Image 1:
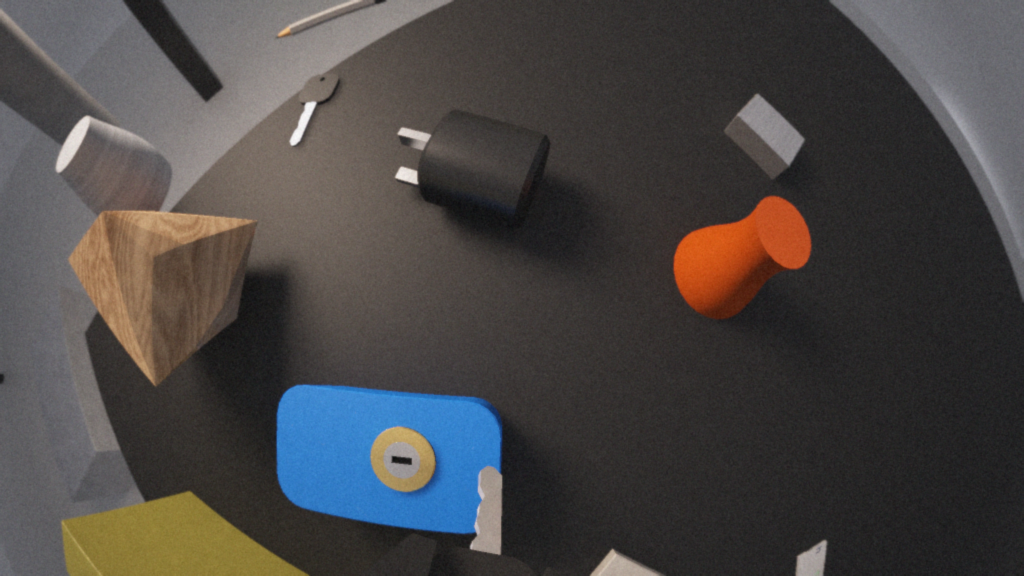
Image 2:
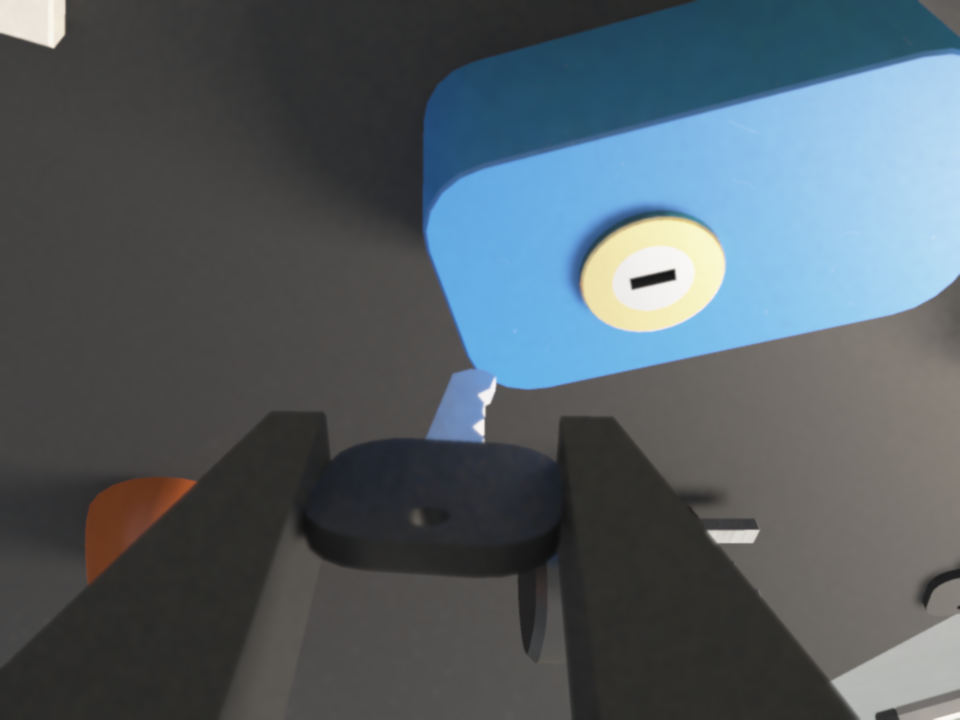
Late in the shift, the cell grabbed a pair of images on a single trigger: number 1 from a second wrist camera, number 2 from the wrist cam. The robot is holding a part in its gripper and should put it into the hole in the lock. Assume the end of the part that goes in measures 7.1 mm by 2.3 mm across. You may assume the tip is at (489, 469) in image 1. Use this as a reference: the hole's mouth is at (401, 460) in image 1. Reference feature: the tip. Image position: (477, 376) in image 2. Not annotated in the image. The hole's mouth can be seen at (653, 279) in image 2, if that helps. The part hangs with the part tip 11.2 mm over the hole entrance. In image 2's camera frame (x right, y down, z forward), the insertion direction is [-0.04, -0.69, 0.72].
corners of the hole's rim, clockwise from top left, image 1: (391, 455), (412, 457), (412, 465), (391, 462)
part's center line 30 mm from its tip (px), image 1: (485, 547)
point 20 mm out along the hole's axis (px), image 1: (384, 473)
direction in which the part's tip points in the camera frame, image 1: [-0.02, -0.27, 0.96]
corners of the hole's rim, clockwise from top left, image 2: (629, 278), (675, 267), (676, 280), (631, 290)
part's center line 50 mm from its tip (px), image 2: (432, 519)
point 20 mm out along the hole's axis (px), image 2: (680, 366)
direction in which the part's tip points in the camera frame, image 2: [0.09, -0.26, 0.96]
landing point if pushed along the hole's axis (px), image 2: (474, 329)
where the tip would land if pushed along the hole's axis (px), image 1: (490, 461)
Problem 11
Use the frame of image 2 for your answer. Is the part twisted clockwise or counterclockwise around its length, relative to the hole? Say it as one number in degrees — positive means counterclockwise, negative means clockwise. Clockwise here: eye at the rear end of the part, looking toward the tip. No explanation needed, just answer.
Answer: -15
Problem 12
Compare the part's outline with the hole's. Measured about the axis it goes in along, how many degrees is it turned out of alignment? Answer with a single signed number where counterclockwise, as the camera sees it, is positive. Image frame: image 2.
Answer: -15 degrees
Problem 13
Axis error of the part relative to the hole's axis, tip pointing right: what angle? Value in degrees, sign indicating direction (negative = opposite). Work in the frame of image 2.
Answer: 1
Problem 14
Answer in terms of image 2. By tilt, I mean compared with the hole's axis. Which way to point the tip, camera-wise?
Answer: Toward the camera.
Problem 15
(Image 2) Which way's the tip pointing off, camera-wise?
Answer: Away from the camera.
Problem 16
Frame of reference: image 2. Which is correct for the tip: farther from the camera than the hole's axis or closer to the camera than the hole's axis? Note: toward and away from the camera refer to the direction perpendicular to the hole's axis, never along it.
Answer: farther
